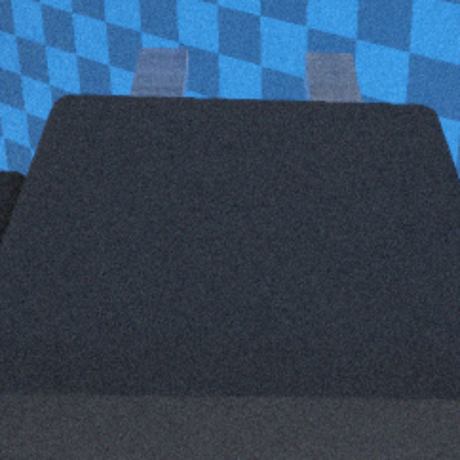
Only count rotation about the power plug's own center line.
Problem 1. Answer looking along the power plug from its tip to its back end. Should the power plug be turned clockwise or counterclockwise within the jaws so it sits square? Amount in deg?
clockwise, 4°
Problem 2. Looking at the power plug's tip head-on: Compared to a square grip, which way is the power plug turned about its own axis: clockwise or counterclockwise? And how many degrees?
counterclockwise, 4°
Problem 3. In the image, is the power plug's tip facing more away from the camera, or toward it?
away
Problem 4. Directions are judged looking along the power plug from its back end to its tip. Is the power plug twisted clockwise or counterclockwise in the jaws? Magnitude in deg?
clockwise, 4°
